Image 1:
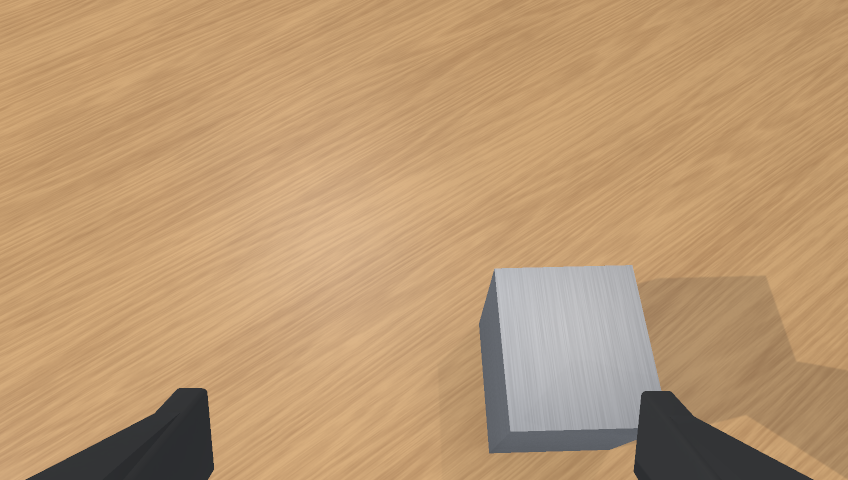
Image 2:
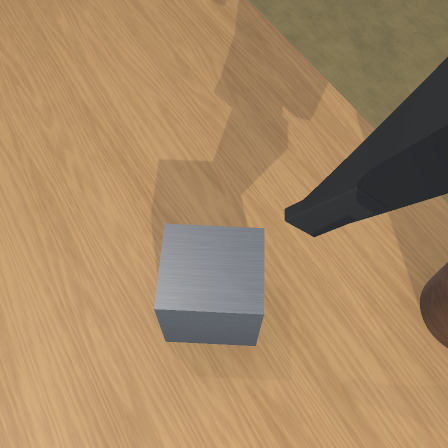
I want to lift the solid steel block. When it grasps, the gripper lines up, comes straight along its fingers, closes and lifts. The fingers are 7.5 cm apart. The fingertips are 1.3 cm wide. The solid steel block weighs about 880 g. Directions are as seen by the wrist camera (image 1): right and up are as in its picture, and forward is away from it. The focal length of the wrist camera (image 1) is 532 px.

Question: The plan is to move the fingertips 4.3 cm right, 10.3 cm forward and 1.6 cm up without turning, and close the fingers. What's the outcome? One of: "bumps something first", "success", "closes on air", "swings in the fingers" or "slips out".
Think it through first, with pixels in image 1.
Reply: Open fingertips: (439, 288) and (642, 289)
Their height above the table: 2.2 cm
Way in: clear.
The fingers overlap it by 4.6 cm from their tips.
Width at the pads: 4.3 cm
Once gripped, the pads press on it head-on.
Weight: about 880 g
Center of mass: (556, 365)
The pads can hold that.
Answer: success
